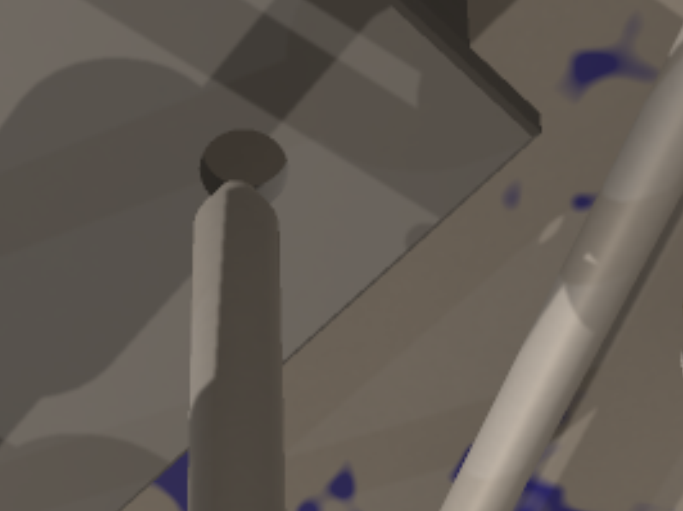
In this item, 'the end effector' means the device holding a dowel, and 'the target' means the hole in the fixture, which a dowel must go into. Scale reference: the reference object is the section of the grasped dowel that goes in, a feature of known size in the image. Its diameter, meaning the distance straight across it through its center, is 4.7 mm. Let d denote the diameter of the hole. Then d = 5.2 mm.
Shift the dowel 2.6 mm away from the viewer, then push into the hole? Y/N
No. Swing the dowel's rear end 2 degrees to the left, pivoting on its tip. Then make that move, and push it straight in.
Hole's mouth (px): (244, 170)
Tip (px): (236, 200)
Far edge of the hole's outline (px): (241, 210)
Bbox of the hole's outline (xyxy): [199, 129, 288, 210]
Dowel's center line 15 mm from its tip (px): (236, 362)
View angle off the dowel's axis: 31 degrees
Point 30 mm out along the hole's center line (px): (223, 503)
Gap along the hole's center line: 7.3 mm
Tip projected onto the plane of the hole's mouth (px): (241, 129)
